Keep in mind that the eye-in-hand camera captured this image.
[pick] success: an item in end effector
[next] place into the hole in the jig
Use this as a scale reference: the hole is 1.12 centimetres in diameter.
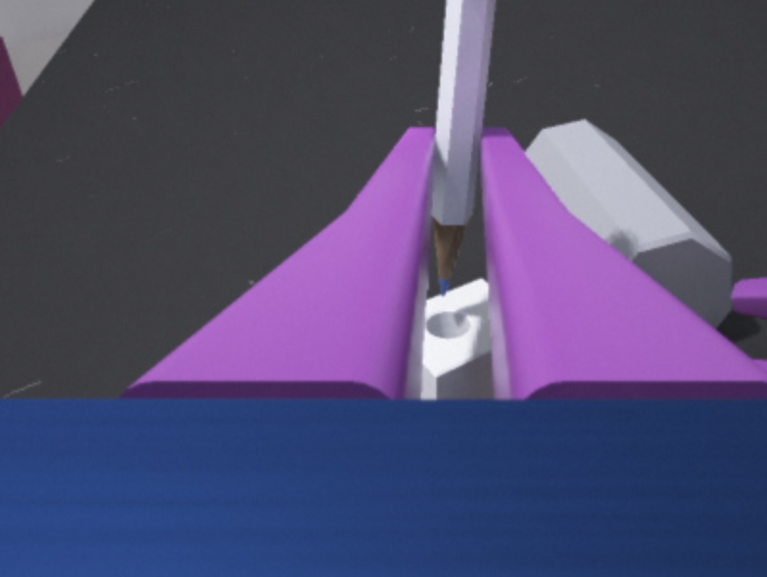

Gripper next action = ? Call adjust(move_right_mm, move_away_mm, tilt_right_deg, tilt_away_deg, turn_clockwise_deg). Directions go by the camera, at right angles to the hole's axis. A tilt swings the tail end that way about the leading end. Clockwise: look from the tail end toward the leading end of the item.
adjust(1.2, -3.3, -5, 9, 0)
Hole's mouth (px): (448, 323)
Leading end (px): (443, 295)
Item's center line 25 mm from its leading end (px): (451, 211)
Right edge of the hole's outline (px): (470, 323)
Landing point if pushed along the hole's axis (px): (443, 315)
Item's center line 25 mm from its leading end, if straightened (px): (442, 203)
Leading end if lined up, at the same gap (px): (448, 303)
